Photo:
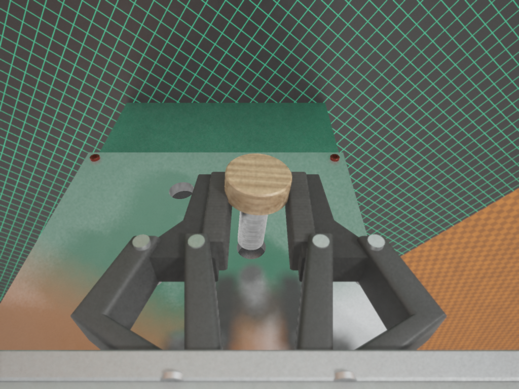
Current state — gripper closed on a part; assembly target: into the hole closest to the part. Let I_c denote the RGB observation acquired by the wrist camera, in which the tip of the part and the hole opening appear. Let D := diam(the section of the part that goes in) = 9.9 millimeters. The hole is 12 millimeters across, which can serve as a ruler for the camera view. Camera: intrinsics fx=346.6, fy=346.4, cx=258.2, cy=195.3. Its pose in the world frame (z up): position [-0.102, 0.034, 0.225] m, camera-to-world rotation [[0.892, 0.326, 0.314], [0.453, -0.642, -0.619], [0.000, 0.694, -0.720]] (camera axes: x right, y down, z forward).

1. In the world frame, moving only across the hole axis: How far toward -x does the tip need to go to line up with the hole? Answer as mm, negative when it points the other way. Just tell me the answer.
0
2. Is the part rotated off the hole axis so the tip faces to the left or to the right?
Left
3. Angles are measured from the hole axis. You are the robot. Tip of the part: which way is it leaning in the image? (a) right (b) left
b
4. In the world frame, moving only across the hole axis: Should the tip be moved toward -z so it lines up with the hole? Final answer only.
Yes
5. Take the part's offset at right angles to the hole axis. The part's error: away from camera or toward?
Toward the camera.
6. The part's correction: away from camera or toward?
Away from the camera.
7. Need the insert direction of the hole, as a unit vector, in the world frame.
[0.45, -0.89, 0.00]
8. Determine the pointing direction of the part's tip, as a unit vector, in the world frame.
[0.36, -0.93, 0.02]
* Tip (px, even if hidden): [250, 240]
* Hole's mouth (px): [251, 247]
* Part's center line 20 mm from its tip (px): [255, 203]
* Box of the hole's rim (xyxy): [236, 235, 265, 259]
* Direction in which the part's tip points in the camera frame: [-0.10, 0.73, 0.68]
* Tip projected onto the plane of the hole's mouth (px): [250, 257]
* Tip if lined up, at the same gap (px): [250, 229]
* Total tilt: 6 deg
